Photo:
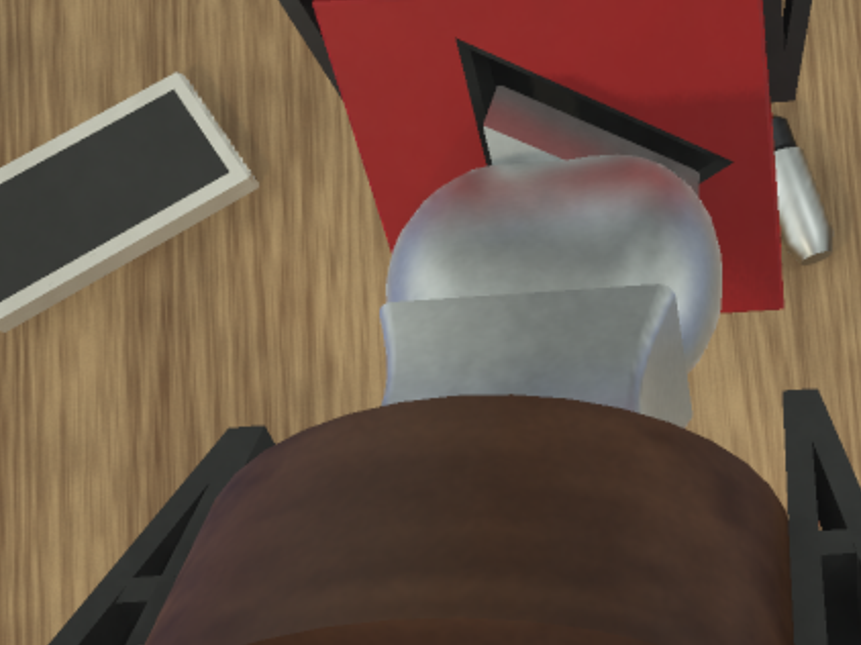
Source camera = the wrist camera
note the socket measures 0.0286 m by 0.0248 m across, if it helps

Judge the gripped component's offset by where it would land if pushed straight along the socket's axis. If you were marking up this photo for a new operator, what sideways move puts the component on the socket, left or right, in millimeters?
Left, 1.1 mm
